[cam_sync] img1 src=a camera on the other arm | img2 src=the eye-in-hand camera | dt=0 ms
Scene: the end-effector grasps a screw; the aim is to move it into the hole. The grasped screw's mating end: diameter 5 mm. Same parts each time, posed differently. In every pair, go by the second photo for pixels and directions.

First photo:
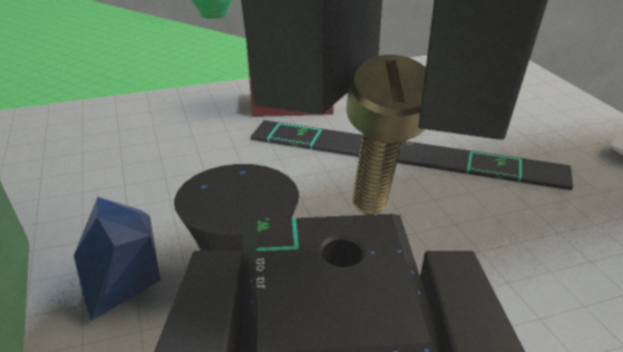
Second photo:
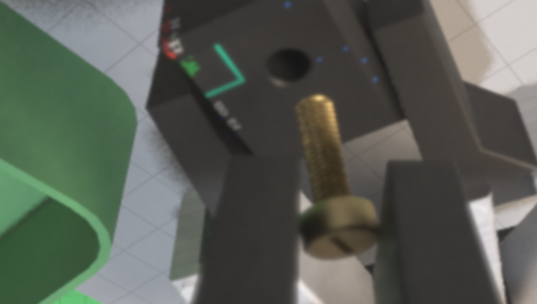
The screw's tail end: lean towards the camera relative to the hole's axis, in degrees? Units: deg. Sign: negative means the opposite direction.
-13
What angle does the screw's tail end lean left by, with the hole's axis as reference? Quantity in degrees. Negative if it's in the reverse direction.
-6
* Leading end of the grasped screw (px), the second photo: (313, 106)

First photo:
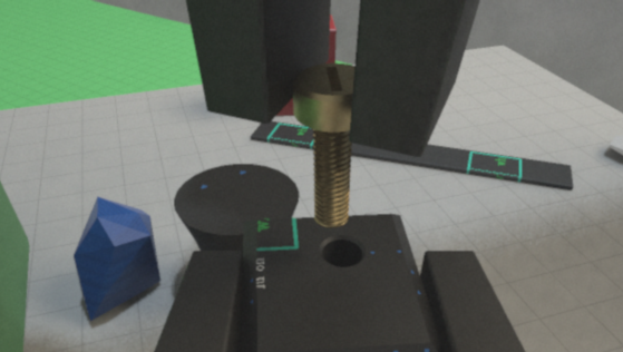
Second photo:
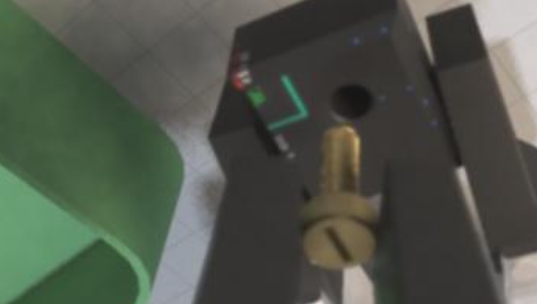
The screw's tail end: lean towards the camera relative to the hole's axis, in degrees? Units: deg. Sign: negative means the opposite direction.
0
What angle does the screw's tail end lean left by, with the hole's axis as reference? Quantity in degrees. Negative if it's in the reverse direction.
2
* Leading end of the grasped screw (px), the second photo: (340, 139)

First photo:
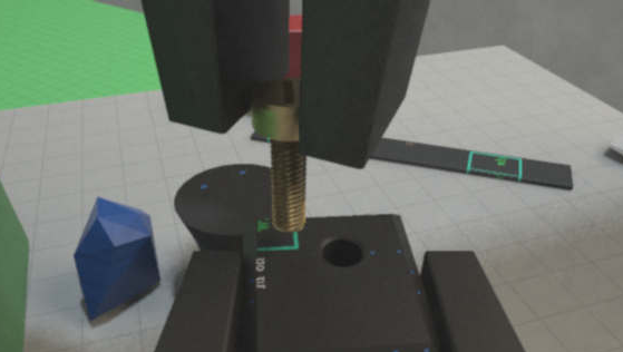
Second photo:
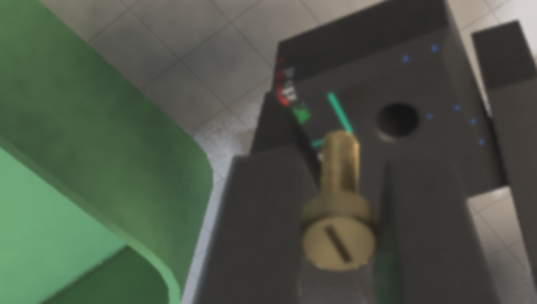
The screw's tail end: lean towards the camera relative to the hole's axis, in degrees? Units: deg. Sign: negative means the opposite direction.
2
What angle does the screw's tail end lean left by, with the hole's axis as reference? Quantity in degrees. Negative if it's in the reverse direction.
0
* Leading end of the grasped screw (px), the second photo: (339, 144)

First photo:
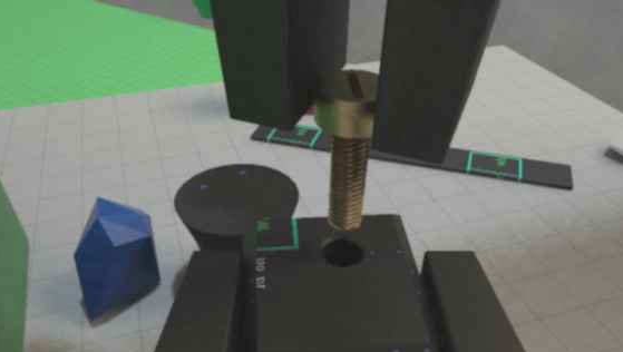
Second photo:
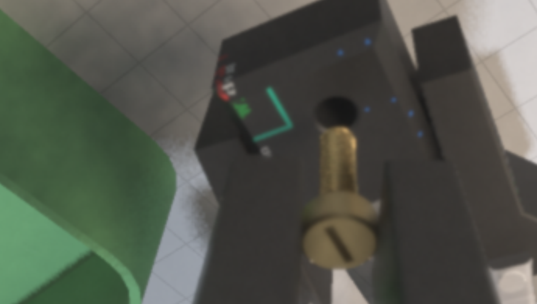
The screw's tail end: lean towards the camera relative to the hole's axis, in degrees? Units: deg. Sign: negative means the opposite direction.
0
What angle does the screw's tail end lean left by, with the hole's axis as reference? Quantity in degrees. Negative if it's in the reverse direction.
0
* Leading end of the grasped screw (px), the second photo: (337, 140)
